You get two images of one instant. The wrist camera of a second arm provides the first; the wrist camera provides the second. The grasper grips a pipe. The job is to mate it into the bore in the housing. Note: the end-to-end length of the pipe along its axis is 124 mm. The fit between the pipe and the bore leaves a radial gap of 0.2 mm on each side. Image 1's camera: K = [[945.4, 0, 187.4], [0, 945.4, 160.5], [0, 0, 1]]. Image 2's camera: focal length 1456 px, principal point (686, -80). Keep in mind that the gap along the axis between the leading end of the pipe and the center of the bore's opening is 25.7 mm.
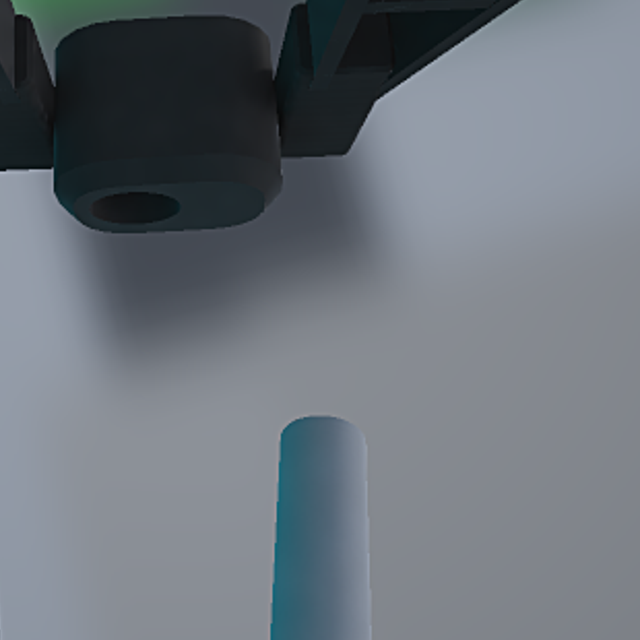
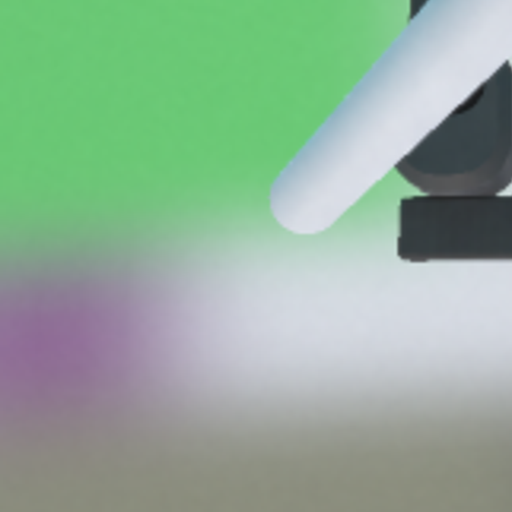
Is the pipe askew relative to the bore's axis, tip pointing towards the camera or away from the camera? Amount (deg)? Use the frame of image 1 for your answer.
Away, 27°
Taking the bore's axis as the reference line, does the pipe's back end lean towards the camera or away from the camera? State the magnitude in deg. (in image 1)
Towards, 27°
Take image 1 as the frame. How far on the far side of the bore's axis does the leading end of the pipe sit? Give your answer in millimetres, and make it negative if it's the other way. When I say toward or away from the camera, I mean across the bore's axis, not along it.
18.3
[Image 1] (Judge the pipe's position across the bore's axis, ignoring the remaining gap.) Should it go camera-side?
Yes.
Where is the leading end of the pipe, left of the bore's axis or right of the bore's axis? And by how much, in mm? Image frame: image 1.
Right, 21.0 mm
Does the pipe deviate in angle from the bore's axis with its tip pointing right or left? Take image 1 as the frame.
Right
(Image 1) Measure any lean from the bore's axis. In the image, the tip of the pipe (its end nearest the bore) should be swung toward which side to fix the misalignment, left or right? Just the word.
left
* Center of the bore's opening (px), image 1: (135, 208)
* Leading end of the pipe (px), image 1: (322, 440)
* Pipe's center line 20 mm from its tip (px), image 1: (321, 599)
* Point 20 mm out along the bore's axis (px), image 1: (139, 378)
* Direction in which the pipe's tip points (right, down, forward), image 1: [0.12, -0.64, 0.76]
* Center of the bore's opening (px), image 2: (452, 82)
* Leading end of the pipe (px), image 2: (306, 198)
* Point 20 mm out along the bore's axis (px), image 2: (434, 59)
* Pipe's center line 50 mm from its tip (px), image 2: (409, 90)
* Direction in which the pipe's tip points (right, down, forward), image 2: [-0.45, 0.41, 0.79]
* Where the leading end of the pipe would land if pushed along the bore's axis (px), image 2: (343, 215)
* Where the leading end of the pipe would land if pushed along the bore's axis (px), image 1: (303, 245)
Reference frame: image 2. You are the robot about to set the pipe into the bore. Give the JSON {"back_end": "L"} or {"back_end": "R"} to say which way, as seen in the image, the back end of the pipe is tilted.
{"back_end": "R"}
